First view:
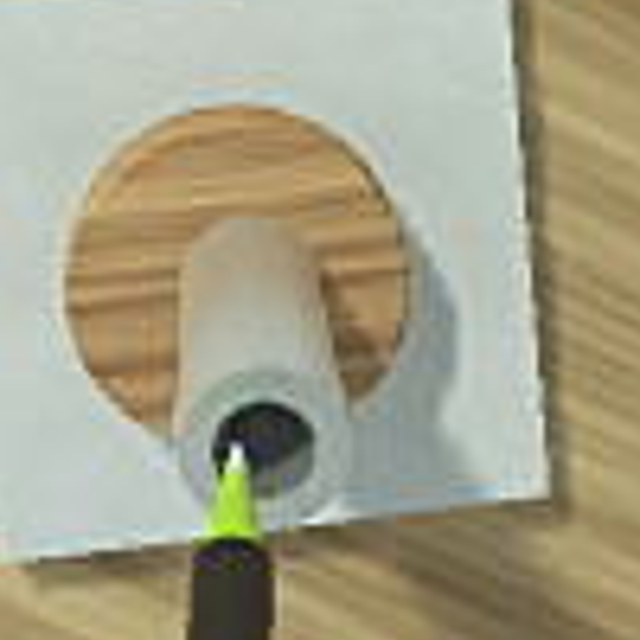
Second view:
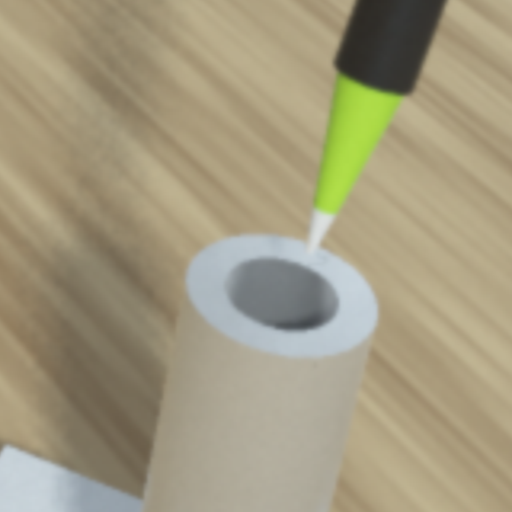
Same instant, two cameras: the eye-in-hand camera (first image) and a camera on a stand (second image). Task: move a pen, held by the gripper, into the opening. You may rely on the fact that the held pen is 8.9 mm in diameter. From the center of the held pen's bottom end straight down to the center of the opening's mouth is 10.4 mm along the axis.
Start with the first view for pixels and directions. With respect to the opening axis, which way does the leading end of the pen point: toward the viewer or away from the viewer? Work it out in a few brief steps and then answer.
If it were straight, the pen would be seen about 23° from end-on
It's seen about 37° from end-on
Its rear end leans 37 - 23 = 14° away from the viewer, so its leading end points toward the viewer
So: toward
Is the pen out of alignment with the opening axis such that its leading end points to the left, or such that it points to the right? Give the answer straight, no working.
right
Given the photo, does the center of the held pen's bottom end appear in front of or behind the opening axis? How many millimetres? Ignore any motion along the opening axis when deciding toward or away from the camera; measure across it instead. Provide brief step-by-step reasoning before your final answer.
The first view: leading end at (237, 447), opening at (264, 450)
The second view: leading end at (309, 252), opening at (281, 293)
Let g be the gap along the axis, d the offset away from the first view's camera, and s the offset to the right in the first view
s ≈ -3.2 mm
In the first view it looks -0.6 mm out along the axis: 0.39 g + 0.92 d + 0.02 s = -0.6
In the second view it looks 5.0 mm out along the axis: 0.8 g + 0.58 d + 0.15 s = 5.0
Solving: g = 10.5 mm, d = -5.0 mm
So: 5.0 mm in front
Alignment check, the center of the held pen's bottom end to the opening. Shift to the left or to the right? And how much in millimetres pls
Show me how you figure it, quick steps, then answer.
Leading end at (237, 447), opening at (264, 450)
Gap along the axis ≈ 10.4 mm
Pushed straight in, it lands at (235, 414)
Its miss has a component of 26.3 px to the left
Scale that way ≈ 8.22 px/mm
Offset = 26.3 / 8.22 = 3.2 mm
So: 3.2 mm right
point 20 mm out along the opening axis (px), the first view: (270, 519)
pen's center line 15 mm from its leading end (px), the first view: (233, 530)
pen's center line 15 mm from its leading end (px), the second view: (354, 127)
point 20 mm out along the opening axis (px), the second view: (314, 146)
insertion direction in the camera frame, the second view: [-0.11, 0.87, 0.47]
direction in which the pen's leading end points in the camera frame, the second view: [-0.28, 0.92, 0.28]
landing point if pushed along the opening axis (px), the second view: (292, 328)
